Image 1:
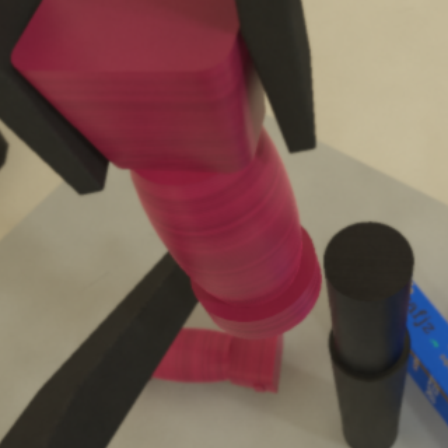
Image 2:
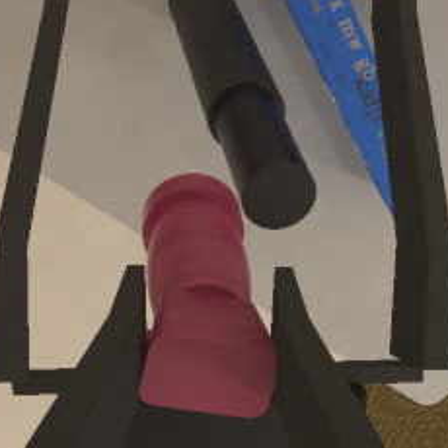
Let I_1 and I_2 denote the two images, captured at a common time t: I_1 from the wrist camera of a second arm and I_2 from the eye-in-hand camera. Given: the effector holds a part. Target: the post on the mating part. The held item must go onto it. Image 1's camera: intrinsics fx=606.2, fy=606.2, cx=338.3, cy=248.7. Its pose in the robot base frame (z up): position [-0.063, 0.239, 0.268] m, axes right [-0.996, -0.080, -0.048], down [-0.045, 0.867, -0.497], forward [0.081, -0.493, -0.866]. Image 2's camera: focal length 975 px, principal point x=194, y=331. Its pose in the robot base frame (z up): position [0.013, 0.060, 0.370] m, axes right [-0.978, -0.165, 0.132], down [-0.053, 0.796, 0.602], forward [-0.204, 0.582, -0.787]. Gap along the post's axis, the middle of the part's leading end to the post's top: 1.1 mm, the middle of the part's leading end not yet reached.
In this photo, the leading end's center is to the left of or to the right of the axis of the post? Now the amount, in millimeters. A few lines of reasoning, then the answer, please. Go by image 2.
Leading end at x=191, y=217, post at x=279, y=196
Gap along the axis ≈ 1.1 mm
Pushed straight on, it lands at x=190, y=215
Its miss has a component of 89.6 px to the left
Scale that way ≈ 3.85 px/mm
Offset = 89.6 / 3.85 = 23.3 mm
Answer: Left, 23.3 mm

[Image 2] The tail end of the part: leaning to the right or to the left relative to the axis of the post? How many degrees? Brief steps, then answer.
Leading end at x=191, y=217
50 mm back along its center line: x=204, y=328
If it were straight, that would be at x=220, y=334
The difference has a component of 13.4 px to the left
At about 4.57 px/mm, that's 13.4 / 4.57 = 2.9 mm
Its tail end leans asin(2.9 / 50) = 3° that way, so its leading end points to the right
Answer: Left, 3°

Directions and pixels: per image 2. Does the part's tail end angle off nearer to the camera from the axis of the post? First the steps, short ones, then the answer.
If it were straight, the part would be seen about 32° from end-on
It's seen about 29° from end-on
Its tail end leans 32 - 29 = 3° nearer to the camera, so its leading end points further from the camera
Answer: Yes
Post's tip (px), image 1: x=368, y=260
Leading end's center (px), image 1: x=262, y=284
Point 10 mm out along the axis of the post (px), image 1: x=368, y=236
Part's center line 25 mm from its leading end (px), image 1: x=230, y=218
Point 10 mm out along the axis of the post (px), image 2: x=286, y=216
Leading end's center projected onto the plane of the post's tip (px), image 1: x=263, y=286

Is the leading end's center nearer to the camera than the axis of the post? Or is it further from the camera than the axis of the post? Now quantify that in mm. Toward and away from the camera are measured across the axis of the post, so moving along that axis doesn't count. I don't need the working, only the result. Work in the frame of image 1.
Nearer, 1.9 mm

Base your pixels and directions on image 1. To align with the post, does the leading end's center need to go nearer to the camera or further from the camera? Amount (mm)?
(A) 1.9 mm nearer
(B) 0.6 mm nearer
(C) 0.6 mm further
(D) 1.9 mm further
D

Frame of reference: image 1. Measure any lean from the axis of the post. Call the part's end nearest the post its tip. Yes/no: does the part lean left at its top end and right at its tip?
yes
